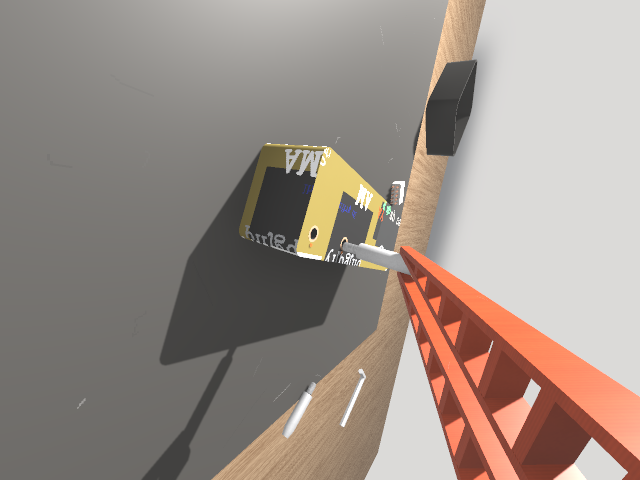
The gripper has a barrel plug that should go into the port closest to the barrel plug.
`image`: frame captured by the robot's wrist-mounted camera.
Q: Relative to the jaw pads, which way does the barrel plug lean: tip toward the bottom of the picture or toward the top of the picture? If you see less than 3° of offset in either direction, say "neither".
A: neither

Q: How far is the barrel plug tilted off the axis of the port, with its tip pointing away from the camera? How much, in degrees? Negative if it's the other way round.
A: 1

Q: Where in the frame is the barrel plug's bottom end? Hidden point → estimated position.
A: [343, 246]

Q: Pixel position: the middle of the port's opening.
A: [343, 243]

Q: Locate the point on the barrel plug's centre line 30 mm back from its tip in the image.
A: [390, 259]

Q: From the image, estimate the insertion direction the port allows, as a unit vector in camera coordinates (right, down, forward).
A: [-0.83, -0.23, 0.52]

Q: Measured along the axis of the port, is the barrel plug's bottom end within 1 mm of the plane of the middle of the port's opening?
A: yes

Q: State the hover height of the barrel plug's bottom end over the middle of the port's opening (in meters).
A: 0.0002 m

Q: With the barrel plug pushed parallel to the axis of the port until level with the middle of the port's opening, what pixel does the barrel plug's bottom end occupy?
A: [343, 245]

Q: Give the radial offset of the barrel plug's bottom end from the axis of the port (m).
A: 0.0015 m
